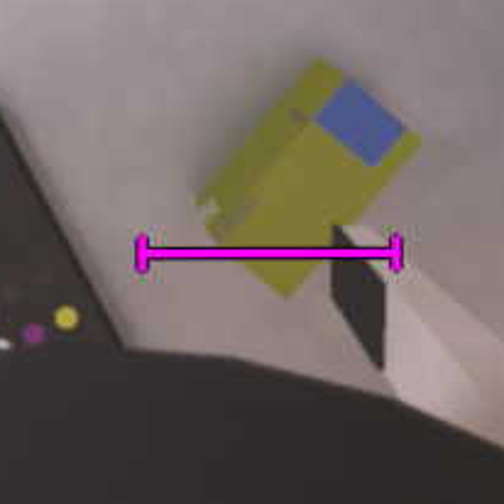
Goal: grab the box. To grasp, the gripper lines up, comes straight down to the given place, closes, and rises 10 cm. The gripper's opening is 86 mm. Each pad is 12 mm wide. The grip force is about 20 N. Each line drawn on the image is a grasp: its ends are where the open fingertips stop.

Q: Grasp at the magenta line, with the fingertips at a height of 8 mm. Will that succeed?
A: No
